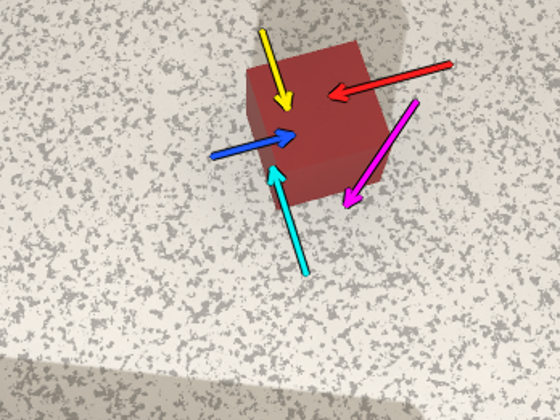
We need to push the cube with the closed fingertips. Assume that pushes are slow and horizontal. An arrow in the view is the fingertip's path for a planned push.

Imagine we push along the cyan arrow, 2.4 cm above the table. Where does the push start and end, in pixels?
From [306, 273] to [272, 168]

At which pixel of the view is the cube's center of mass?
[315, 127]

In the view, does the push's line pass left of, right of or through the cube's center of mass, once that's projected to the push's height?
Left of it

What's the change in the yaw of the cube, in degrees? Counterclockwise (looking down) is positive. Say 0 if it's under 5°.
-19
